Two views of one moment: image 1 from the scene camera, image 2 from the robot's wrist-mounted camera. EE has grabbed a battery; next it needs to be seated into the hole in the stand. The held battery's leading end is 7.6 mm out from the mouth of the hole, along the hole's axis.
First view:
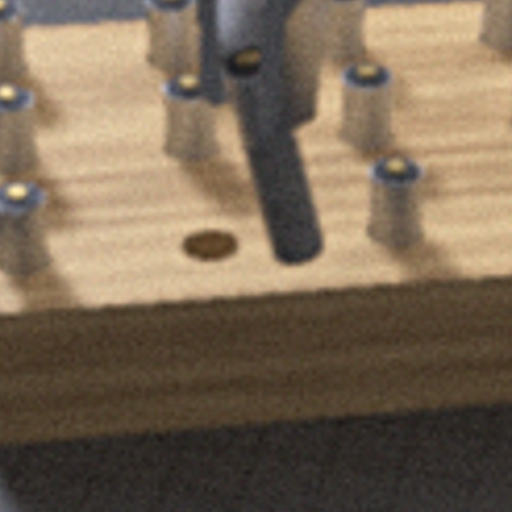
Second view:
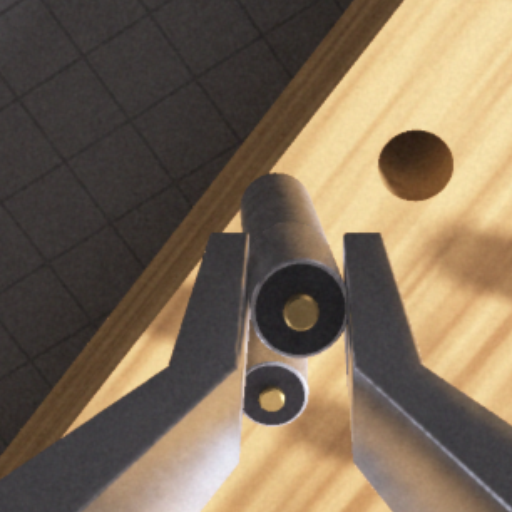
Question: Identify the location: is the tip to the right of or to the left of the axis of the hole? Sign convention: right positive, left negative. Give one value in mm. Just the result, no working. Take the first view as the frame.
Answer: 16.8
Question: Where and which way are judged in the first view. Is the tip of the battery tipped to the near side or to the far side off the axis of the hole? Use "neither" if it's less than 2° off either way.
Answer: Far side
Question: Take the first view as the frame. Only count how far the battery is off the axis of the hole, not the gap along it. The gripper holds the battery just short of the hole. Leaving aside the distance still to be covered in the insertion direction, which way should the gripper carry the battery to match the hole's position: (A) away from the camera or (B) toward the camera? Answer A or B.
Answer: A
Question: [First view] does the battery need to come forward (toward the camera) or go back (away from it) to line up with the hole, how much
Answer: back, 13.0 mm
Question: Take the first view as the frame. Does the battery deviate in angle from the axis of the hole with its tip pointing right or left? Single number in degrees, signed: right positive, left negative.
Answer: 12
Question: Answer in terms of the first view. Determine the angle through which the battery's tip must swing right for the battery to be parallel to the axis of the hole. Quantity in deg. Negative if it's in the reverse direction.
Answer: -12
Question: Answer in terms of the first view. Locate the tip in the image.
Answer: [298, 249]
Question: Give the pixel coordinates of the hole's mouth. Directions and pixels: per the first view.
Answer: [210, 245]
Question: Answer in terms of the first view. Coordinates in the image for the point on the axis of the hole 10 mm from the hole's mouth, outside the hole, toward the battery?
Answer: [209, 202]
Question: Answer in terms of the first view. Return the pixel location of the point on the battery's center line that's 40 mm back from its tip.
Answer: [253, 79]
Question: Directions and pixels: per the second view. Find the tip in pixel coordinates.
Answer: [275, 208]
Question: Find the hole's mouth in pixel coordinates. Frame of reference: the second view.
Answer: [415, 165]
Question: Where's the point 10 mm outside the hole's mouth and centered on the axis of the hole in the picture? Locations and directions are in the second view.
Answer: [423, 193]
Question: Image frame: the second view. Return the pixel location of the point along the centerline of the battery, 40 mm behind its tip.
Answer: [297, 297]
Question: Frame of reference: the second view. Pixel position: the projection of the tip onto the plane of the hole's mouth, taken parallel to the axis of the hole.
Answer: [276, 186]
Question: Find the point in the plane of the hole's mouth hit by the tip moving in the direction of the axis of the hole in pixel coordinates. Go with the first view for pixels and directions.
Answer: [298, 282]
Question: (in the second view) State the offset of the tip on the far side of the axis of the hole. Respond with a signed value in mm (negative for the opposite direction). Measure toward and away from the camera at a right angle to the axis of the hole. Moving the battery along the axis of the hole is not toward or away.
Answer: 1.2
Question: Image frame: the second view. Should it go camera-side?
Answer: Yes.
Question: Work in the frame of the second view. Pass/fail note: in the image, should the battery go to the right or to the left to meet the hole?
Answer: To the right
